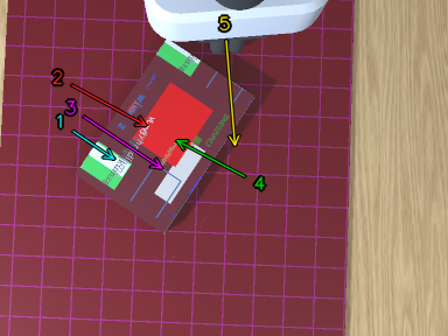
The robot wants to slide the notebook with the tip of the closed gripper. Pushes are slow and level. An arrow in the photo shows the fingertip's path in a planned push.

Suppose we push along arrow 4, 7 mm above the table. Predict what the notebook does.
It slides along with almost no turn.
